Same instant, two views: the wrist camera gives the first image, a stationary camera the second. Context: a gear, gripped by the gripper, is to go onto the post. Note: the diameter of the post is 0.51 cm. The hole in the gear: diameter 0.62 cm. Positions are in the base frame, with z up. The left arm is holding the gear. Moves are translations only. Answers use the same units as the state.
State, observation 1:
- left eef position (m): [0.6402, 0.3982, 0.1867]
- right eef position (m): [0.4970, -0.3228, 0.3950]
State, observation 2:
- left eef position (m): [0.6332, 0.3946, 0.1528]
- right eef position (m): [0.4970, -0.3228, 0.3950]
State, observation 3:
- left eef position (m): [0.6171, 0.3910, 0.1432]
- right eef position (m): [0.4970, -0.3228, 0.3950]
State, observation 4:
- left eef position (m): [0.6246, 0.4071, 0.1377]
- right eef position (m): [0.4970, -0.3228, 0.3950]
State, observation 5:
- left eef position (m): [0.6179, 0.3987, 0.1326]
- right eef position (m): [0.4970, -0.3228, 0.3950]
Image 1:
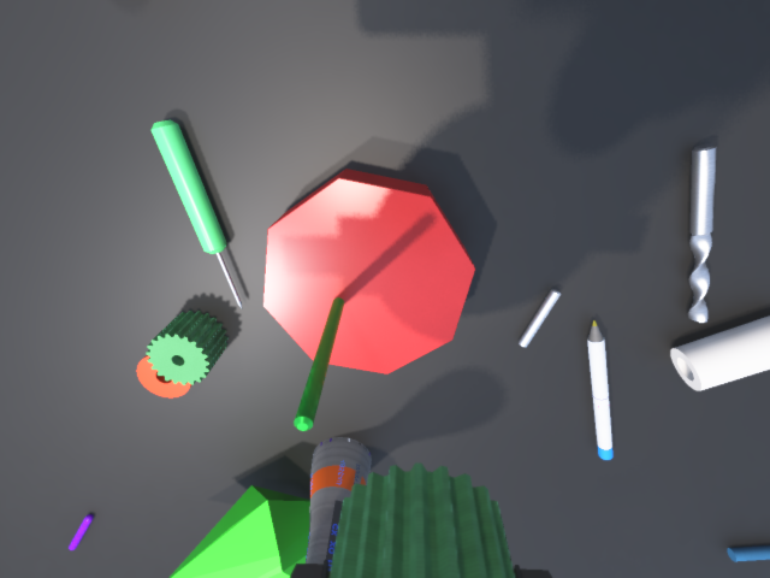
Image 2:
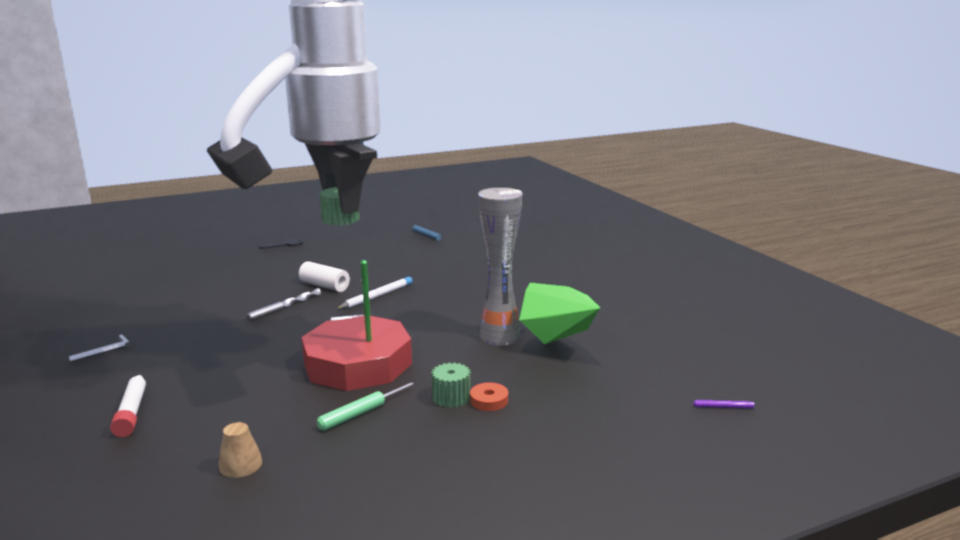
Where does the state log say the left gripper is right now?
[0.6179, 0.3987, 0.1326]

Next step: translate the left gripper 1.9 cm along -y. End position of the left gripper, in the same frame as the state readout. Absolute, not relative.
[0.6179, 0.3797, 0.1326]
